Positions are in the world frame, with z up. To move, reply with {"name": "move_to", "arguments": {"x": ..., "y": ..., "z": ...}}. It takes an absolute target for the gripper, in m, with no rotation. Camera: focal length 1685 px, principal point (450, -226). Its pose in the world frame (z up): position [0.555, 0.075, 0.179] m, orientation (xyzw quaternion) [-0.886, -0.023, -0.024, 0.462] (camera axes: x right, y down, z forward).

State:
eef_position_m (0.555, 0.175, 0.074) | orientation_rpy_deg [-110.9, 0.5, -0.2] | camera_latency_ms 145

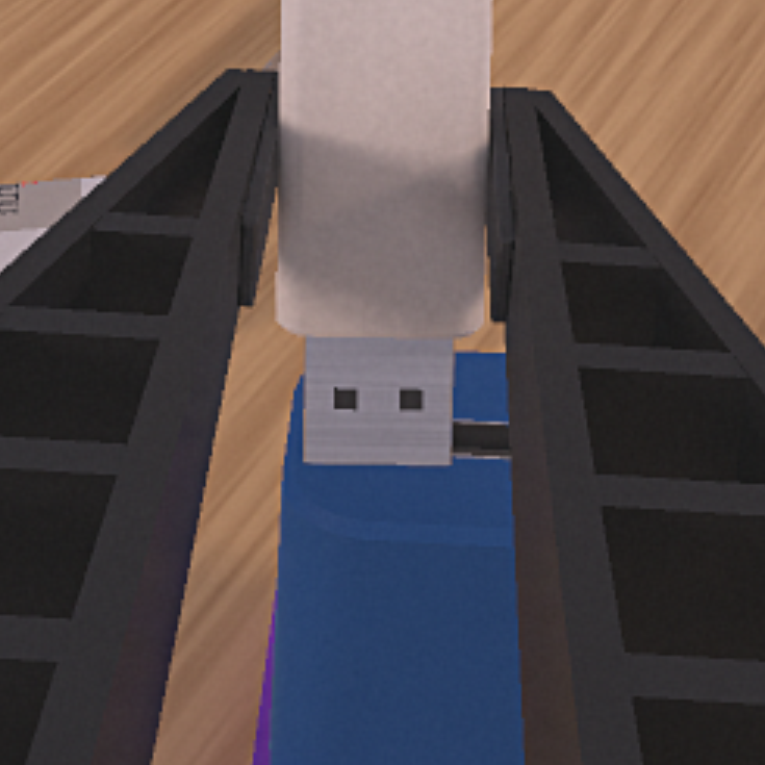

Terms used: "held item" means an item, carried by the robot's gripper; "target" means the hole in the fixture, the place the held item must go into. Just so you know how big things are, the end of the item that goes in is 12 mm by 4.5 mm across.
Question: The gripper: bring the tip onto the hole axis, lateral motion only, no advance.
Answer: {"name": "move_to", "arguments": {"x": 0.564, "y": 0.190, "z": 0.068}}
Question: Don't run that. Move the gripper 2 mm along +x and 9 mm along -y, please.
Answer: {"name": "move_to", "arguments": {"x": 0.557, "y": 0.166, "z": 0.074}}
